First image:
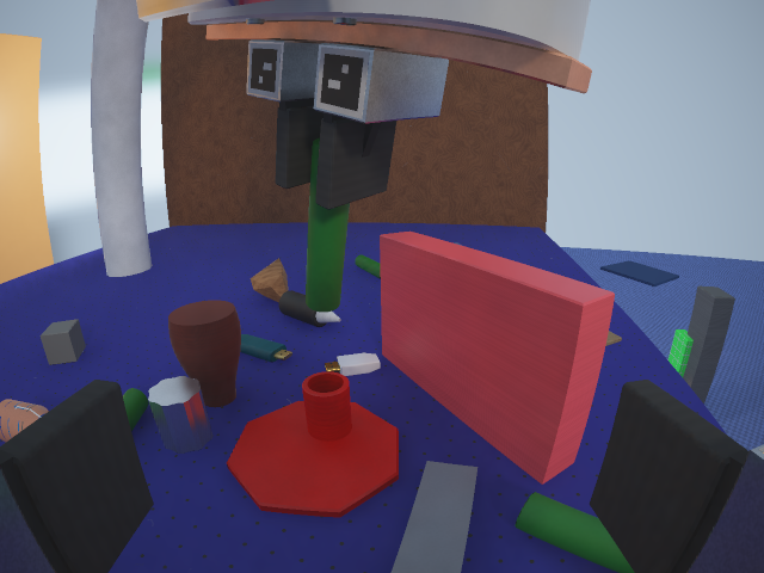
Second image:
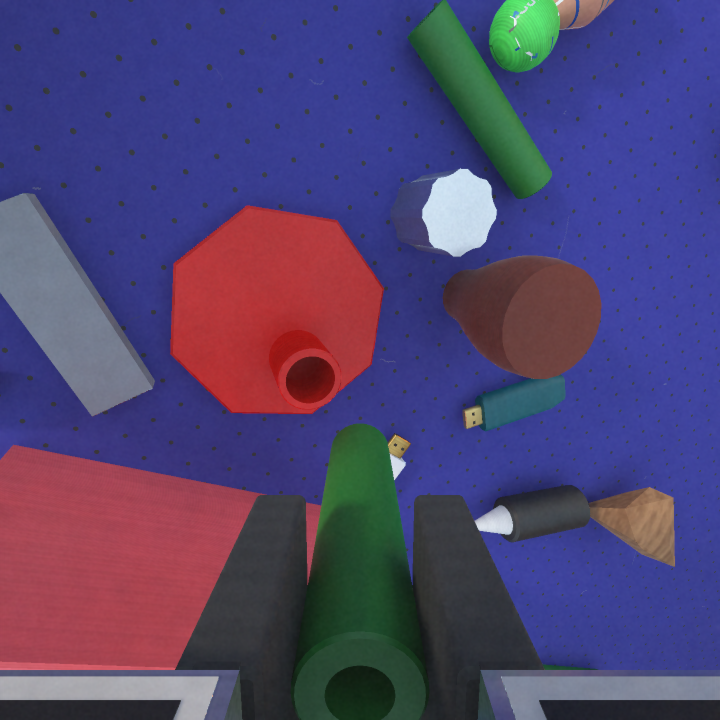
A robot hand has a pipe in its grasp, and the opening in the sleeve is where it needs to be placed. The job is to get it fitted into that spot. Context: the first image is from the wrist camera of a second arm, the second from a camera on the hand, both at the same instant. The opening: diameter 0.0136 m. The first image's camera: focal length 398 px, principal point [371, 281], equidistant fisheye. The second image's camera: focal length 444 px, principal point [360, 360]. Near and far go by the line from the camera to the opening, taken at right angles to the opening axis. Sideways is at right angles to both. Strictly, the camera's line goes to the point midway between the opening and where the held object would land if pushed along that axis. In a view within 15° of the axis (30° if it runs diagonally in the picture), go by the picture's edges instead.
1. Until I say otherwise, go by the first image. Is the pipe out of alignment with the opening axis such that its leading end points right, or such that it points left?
Left

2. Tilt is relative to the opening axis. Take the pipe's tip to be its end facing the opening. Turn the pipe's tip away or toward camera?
toward

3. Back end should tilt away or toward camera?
away

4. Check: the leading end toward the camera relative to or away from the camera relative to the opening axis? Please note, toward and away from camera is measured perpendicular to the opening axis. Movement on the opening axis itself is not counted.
Away

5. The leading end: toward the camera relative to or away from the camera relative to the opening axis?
Away

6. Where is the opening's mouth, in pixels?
[325, 382]

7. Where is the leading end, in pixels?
[322, 301]

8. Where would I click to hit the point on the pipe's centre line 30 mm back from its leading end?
[327, 227]

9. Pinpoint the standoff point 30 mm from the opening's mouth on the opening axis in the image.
[319, 307]

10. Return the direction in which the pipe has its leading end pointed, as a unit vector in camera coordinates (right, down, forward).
[-0.12, 0.82, 0.56]

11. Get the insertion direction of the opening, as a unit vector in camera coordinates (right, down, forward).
[0.03, 0.96, 0.29]

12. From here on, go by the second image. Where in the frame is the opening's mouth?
[310, 380]

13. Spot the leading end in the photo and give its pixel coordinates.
[360, 451]

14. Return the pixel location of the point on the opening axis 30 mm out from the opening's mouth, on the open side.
[339, 428]

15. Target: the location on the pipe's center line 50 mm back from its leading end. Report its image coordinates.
[360, 627]

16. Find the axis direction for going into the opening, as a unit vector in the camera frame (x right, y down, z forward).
[-0.30, -0.30, 0.91]

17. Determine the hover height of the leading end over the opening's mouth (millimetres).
29.5 mm

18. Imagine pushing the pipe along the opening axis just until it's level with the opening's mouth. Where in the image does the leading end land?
[328, 399]

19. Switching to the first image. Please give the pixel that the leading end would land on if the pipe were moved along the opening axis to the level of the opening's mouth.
[328, 372]
